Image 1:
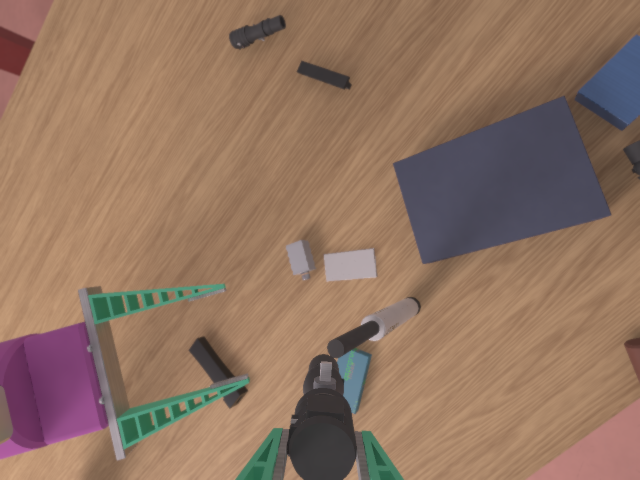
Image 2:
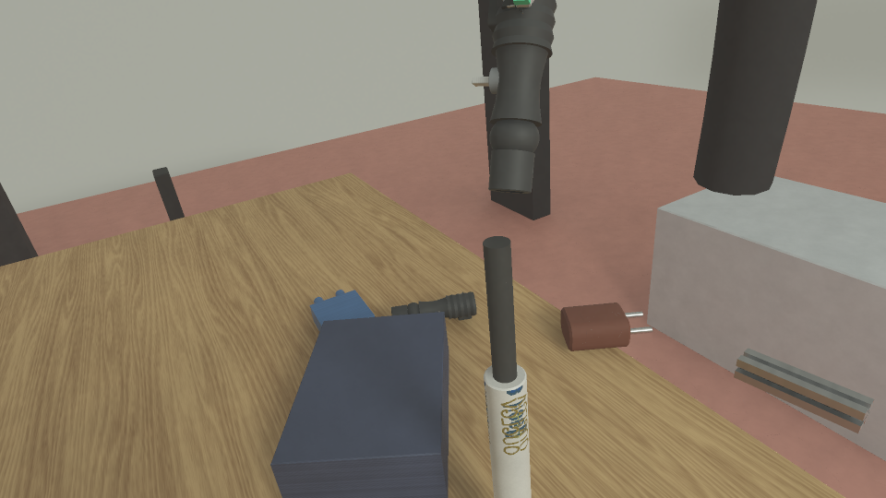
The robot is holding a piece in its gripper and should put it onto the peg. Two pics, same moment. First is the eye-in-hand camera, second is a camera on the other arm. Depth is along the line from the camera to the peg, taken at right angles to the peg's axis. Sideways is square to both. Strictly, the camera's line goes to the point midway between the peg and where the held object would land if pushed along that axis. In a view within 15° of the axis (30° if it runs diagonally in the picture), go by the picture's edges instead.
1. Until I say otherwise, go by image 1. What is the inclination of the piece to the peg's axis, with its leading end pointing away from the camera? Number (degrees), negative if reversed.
21

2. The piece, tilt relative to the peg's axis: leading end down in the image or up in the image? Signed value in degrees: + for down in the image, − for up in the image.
-16

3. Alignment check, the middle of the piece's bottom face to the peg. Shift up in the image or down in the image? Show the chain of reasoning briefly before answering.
Leading end at [323, 368], peg at [335, 348]
Gap along the axis ≈ 17.5 mm
Pushed straight on, it lands at [339, 359]
Its miss has a component of 10.7 px down in the image
Scale that way ≈ 2.08 px/mm
Offset = 10.7 / 2.08 = 5.1 mm
So: Up
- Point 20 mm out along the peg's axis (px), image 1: [317, 358]
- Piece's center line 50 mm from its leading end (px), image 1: [323, 425]
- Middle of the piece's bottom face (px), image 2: [509, 191]
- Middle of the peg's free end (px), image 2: [496, 242]
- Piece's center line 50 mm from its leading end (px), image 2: [523, 33]
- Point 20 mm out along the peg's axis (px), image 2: [493, 186]
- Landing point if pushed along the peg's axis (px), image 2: [512, 240]

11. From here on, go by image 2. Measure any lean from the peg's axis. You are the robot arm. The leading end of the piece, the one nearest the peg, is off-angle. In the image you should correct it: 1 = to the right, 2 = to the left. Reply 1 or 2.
1

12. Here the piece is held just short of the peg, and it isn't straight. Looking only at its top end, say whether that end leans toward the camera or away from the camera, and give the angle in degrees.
Away from the camera, 25°

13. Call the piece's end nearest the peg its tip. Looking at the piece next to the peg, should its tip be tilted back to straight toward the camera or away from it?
Its tip should be tilted back away from the camera.
